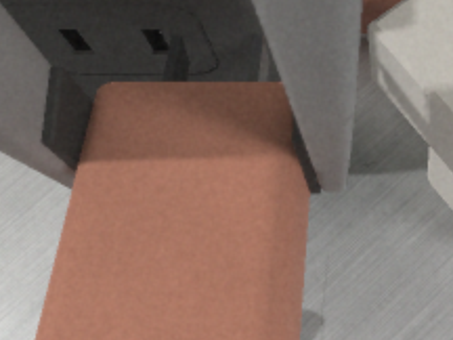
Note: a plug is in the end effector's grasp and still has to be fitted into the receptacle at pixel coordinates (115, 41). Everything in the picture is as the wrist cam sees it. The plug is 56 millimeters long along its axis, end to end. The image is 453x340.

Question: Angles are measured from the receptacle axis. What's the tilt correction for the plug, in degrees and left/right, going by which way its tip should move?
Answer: 5° left
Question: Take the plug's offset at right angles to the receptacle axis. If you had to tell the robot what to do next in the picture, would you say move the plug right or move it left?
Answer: I'd say move it left.
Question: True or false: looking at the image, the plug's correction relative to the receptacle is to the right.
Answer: False
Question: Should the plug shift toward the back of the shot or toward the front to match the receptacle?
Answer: Toward the back
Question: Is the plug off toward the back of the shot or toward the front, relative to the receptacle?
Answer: Toward the front
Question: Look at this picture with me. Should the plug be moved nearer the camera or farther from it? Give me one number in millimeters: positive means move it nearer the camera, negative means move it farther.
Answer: -5.1 mm
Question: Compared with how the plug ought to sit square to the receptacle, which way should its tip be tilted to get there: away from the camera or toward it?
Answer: Toward it
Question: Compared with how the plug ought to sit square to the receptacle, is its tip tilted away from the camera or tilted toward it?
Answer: Away from the camera
